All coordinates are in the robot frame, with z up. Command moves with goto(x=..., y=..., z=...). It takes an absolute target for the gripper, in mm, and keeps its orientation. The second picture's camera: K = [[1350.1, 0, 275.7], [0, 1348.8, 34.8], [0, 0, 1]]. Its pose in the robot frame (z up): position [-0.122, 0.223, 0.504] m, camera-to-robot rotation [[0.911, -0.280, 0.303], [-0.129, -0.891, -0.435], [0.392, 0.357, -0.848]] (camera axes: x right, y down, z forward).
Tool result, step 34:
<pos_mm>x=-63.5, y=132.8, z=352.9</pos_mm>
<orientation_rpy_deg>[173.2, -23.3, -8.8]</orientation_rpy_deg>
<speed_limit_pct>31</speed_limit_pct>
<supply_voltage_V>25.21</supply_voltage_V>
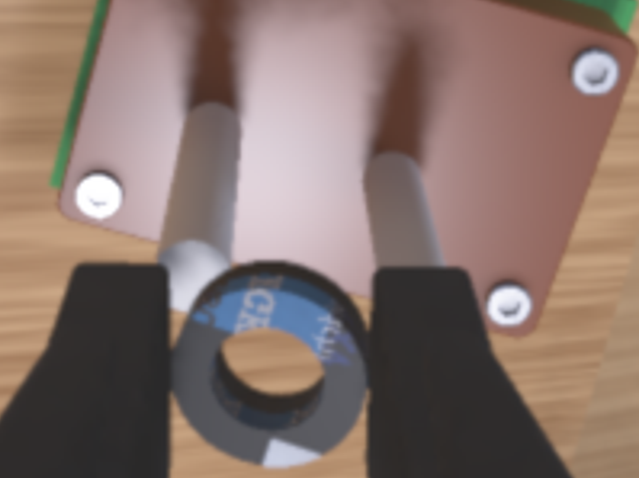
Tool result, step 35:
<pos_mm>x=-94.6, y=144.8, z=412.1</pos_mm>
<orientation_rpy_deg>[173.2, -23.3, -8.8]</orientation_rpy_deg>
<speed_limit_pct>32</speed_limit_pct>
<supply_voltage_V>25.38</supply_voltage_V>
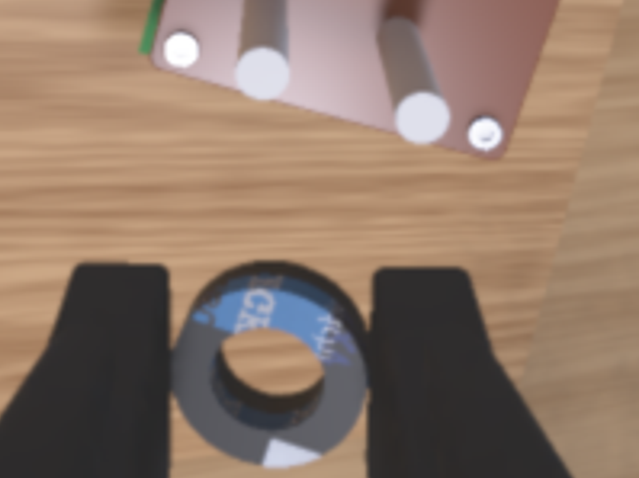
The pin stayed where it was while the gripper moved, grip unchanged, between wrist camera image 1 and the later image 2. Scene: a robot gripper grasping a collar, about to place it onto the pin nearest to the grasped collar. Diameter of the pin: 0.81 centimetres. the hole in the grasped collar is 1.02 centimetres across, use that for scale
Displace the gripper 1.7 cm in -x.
goto(x=-111.6, y=144.8, z=412.1)
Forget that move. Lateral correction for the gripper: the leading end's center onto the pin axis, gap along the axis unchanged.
goto(x=-96.7, y=145.1, z=411.2)
